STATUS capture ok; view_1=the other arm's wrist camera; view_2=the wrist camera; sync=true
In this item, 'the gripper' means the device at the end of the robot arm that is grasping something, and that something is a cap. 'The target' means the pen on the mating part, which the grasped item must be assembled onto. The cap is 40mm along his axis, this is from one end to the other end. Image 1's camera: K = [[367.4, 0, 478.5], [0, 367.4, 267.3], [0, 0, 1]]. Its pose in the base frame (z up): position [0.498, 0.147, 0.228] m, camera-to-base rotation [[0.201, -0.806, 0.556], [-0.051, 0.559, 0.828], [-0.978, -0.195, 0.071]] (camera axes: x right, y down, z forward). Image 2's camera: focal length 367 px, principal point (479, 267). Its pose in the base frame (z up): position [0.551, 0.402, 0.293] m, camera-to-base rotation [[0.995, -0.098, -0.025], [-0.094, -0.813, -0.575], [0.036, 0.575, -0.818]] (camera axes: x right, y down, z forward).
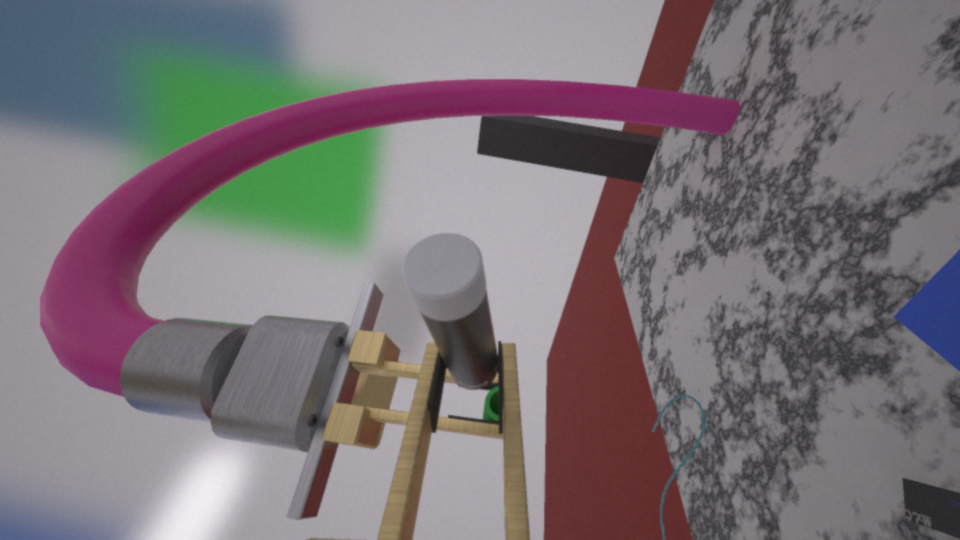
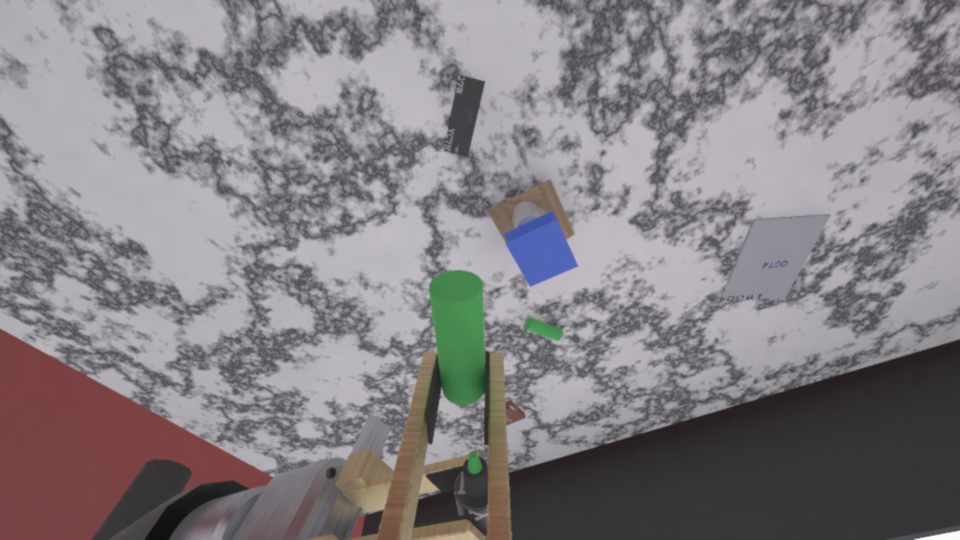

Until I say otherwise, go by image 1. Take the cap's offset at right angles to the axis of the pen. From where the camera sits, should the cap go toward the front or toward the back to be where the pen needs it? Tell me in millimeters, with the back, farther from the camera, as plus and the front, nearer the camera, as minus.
+3 mm
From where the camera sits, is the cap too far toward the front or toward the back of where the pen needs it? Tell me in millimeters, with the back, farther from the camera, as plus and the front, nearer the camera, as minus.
-3 mm
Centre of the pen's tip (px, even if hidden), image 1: (479, 381)
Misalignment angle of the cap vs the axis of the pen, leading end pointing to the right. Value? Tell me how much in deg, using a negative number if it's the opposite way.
6
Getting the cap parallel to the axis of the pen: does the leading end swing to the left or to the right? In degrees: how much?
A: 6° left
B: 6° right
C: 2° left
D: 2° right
A
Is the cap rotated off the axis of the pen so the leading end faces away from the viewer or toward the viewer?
Toward
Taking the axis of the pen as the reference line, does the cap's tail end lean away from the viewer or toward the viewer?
Away
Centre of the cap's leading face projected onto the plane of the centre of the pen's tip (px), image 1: (497, 385)
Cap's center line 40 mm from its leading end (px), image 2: (455, 286)
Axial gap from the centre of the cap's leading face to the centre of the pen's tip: 23 mm
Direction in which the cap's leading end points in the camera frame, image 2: [0.03, 0.83, 0.56]
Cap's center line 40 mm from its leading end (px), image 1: (496, 418)
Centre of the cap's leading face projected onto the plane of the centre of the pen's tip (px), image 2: (471, 436)
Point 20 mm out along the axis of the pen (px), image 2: (465, 410)
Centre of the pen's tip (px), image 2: (472, 454)
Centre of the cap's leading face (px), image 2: (464, 387)
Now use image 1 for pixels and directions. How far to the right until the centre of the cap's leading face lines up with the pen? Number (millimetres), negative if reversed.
-6
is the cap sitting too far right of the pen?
yes
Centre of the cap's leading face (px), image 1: (501, 403)
